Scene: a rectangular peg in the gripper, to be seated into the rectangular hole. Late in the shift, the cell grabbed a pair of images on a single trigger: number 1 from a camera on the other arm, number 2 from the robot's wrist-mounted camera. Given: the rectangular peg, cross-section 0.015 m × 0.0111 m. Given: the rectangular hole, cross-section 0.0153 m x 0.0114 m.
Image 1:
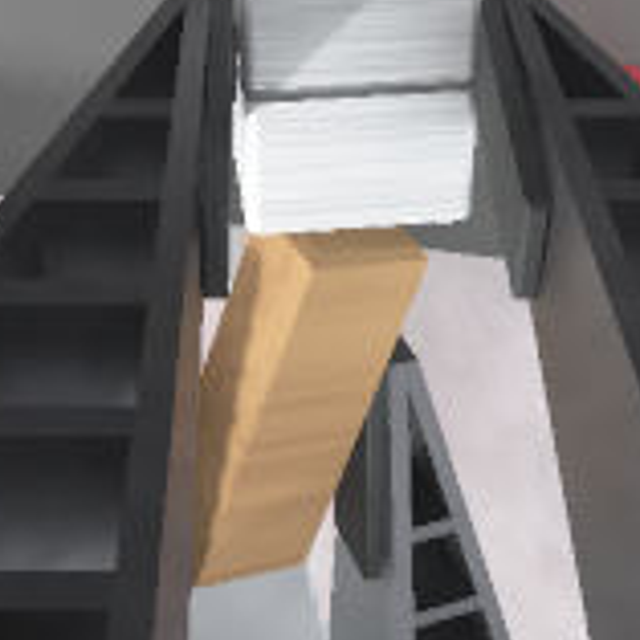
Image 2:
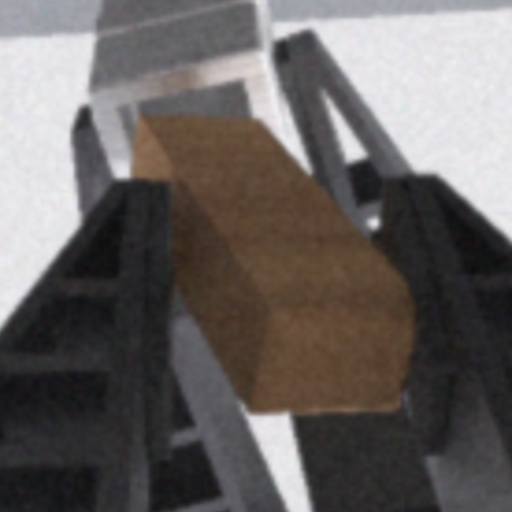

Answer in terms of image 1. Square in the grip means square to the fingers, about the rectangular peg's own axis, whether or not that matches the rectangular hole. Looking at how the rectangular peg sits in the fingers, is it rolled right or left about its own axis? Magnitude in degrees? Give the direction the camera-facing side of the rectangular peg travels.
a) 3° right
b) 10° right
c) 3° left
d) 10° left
b
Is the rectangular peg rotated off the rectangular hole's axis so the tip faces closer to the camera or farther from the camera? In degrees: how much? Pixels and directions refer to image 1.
2° farther
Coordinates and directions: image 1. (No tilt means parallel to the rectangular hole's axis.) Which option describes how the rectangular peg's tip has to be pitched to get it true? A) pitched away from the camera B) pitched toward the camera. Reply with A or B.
B
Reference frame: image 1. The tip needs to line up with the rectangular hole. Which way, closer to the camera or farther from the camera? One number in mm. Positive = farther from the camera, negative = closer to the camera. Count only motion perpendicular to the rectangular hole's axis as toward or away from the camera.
-0.1
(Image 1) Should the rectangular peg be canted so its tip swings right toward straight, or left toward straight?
Left
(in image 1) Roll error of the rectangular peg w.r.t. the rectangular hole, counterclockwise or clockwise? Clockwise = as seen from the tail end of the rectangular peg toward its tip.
clockwise
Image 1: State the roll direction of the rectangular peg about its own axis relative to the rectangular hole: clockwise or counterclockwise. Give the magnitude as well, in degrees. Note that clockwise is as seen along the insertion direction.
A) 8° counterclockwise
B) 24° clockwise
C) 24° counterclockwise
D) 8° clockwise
B
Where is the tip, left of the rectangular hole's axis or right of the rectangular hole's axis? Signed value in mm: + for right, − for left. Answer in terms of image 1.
0.2
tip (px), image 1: [348, 223]
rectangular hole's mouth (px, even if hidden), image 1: [346, 181]
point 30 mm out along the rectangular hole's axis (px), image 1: [344, 413]
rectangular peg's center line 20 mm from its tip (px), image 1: [291, 374]
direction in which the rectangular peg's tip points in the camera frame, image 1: [0.29, -0.87, -0.40]
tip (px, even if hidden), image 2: [190, 155]
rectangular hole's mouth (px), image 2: [191, 134]
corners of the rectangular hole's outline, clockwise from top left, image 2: [117, 108], [242, 79], [263, 160], [143, 187]
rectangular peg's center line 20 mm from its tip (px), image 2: [246, 233]
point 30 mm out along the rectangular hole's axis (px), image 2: [192, 279]
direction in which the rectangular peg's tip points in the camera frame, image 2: [-0.29, -0.46, 0.84]
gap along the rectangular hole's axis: 5.1 mm
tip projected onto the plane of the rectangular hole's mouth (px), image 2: [190, 134]
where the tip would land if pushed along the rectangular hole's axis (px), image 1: [348, 181]
